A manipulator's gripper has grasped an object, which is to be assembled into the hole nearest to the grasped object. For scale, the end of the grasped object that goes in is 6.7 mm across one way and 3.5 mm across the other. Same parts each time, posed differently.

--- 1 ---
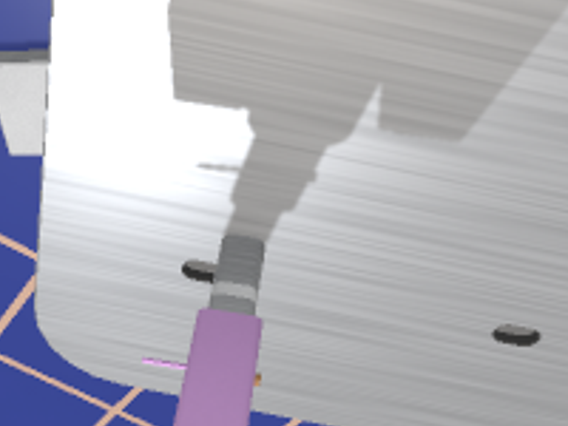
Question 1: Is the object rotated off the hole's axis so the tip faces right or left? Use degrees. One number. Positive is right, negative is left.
2
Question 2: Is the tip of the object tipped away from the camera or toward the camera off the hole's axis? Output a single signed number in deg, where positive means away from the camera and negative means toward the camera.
1
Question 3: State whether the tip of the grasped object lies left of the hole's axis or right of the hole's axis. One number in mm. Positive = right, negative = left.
5.3
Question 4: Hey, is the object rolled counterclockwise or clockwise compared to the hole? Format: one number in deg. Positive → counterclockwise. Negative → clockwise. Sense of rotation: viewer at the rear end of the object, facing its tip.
6
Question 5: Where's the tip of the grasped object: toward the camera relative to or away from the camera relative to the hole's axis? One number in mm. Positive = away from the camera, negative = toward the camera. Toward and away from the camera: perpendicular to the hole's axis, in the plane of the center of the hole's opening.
-7.9
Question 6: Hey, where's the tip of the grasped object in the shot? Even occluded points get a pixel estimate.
[243, 243]

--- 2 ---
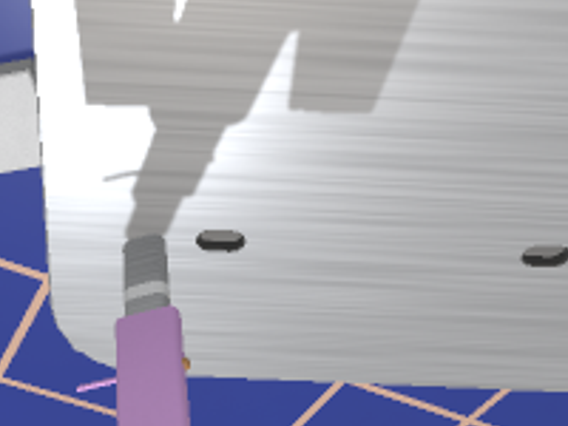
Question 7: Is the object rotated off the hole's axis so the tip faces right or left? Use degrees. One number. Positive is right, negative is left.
-4
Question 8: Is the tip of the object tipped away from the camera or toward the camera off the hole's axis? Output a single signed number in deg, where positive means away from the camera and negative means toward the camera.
1
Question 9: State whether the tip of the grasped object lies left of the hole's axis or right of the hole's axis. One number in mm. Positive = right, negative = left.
-11.7
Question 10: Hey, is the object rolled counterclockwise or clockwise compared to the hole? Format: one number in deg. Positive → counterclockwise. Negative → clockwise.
20
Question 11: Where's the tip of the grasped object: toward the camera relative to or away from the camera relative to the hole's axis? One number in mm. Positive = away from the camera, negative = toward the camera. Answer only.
-0.8
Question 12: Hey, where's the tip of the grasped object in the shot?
[144, 244]

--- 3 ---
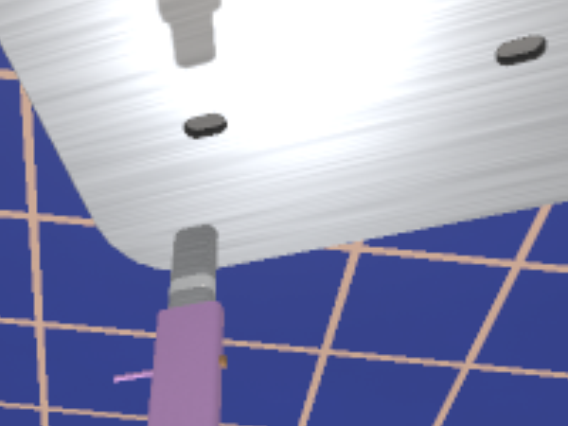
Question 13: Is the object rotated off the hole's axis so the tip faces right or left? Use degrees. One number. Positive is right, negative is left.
0
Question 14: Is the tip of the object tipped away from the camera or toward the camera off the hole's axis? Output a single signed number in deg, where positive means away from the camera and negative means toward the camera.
0
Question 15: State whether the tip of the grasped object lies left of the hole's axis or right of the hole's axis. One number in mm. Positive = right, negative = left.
-0.1
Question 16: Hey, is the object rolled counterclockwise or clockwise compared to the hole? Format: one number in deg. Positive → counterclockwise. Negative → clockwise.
0
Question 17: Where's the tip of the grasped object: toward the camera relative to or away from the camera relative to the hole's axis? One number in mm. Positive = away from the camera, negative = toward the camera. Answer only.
0.1
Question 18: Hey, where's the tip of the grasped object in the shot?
[196, 234]

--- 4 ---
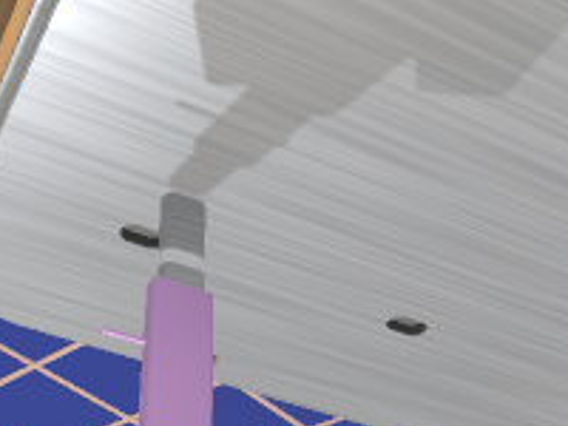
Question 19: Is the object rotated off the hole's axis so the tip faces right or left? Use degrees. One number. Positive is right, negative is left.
0
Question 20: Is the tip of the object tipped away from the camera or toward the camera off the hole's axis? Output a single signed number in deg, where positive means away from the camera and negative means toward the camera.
0
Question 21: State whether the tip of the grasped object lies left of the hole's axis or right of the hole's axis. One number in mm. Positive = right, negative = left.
5.7
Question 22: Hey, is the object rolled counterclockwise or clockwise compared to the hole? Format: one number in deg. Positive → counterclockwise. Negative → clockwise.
1
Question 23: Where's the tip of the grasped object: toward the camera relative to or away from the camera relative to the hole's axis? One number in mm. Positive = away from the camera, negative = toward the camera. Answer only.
-11.4
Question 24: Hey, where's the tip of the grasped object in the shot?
[183, 203]

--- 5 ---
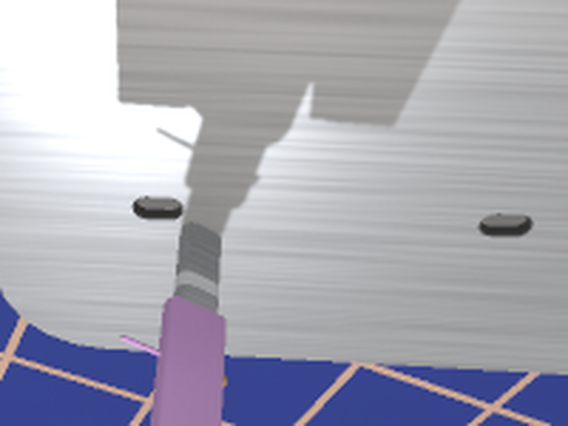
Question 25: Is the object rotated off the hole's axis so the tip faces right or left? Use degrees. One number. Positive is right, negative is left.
0
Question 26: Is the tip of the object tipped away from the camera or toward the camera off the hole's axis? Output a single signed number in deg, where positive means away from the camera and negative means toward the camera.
0
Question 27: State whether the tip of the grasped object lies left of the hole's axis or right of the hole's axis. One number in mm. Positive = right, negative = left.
6.7
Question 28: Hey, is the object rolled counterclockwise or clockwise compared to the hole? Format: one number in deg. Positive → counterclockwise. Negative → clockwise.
-30
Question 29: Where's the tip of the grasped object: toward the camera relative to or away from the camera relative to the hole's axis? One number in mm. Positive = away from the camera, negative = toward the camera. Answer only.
3.4
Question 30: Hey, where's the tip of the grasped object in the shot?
[201, 234]

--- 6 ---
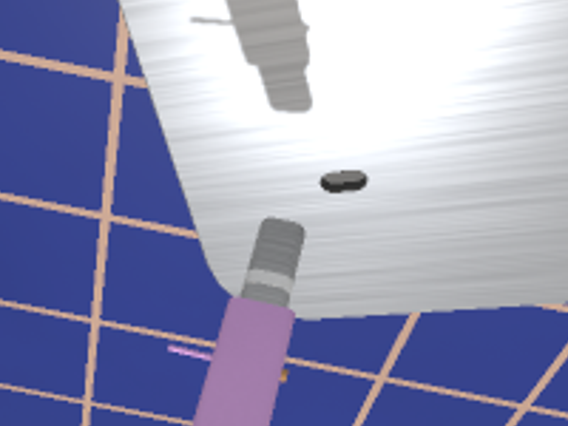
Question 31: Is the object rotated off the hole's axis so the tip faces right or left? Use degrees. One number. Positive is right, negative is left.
6
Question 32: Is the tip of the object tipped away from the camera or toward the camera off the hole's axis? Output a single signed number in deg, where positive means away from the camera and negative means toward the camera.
-2
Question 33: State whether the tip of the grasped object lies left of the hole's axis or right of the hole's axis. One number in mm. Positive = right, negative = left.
-8.6
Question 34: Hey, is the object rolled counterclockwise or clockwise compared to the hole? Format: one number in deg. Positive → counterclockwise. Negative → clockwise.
-18
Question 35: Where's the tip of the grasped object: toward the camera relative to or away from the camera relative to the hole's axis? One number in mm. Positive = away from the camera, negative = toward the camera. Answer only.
-5.8
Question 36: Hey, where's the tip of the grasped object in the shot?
[283, 227]

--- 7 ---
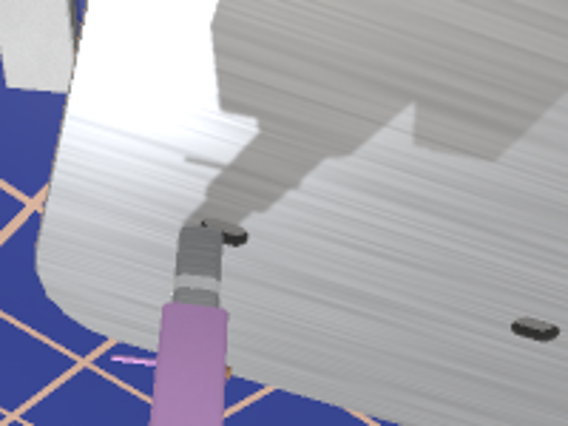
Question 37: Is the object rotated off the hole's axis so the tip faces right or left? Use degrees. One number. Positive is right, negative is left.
-5
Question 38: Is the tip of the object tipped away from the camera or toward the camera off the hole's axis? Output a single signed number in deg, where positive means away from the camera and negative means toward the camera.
2
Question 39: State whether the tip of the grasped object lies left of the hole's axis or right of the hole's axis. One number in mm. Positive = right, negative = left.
-3.3
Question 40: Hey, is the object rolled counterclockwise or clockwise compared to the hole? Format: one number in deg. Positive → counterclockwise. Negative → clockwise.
9
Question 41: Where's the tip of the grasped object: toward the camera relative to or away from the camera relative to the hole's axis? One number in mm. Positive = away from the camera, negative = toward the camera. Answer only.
0.9
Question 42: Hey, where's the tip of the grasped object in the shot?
[201, 234]

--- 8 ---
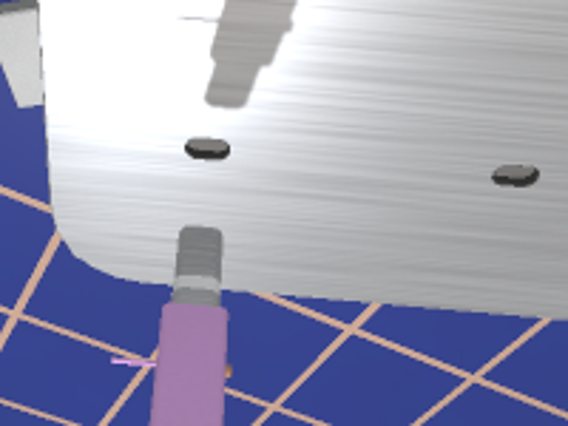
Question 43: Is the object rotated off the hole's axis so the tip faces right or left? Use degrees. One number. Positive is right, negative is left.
0
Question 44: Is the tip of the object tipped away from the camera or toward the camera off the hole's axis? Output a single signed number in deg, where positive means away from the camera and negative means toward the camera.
0
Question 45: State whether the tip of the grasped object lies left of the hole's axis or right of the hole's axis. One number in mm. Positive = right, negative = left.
0.0
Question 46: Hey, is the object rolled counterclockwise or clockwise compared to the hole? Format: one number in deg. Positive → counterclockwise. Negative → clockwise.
0
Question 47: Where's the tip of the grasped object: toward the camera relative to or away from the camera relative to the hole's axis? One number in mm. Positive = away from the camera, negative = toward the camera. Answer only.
0.0
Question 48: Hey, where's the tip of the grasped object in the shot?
[201, 234]
